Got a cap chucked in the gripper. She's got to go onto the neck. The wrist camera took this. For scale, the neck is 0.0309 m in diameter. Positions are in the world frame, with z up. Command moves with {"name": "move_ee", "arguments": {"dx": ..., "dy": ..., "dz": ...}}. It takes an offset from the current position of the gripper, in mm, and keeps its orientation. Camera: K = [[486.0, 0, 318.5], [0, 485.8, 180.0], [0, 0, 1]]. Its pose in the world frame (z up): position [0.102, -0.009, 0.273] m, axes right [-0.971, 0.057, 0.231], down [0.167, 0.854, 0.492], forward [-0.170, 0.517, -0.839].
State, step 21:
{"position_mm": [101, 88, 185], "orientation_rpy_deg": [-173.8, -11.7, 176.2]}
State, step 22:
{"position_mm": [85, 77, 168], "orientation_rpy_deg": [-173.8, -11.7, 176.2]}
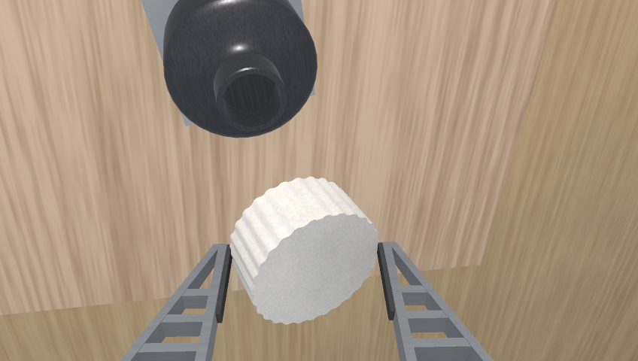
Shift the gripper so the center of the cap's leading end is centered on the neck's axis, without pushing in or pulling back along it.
{"name": "move_ee", "arguments": {"dx": -1, "dy": 2, "dz": 0}}

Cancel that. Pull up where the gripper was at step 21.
[101, 88, 185]
